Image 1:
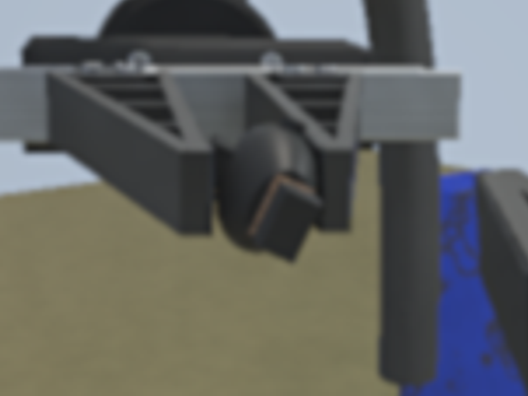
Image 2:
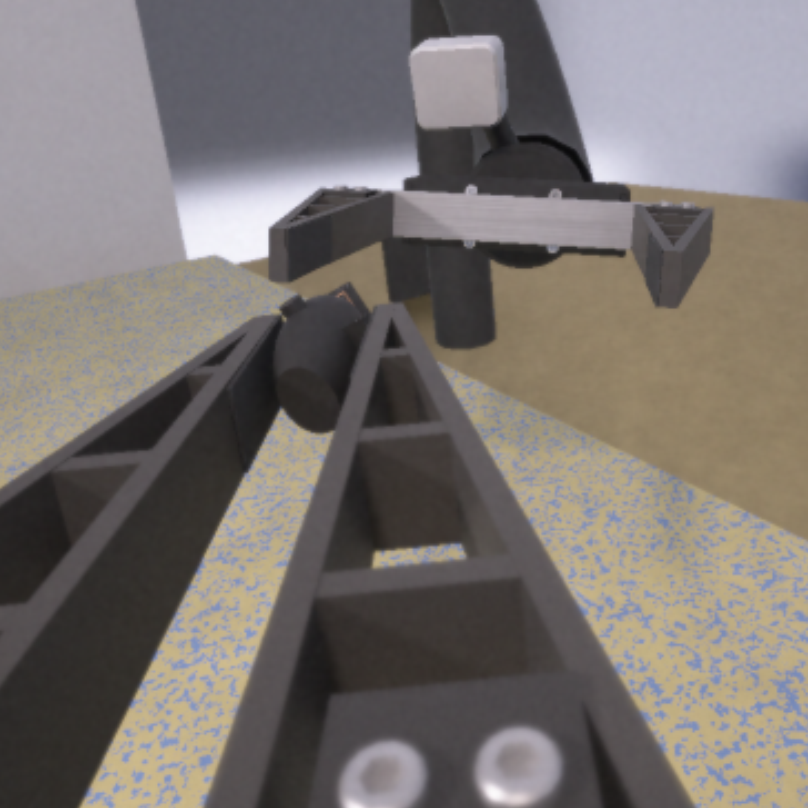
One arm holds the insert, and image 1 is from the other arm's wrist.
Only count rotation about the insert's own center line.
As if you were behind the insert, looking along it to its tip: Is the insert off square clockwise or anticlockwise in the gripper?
Anticlockwise
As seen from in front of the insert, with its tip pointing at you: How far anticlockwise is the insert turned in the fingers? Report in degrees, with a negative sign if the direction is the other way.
-25
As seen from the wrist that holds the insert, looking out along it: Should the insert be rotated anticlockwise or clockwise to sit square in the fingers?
Clockwise
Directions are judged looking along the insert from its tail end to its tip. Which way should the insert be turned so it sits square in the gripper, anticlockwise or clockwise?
Clockwise
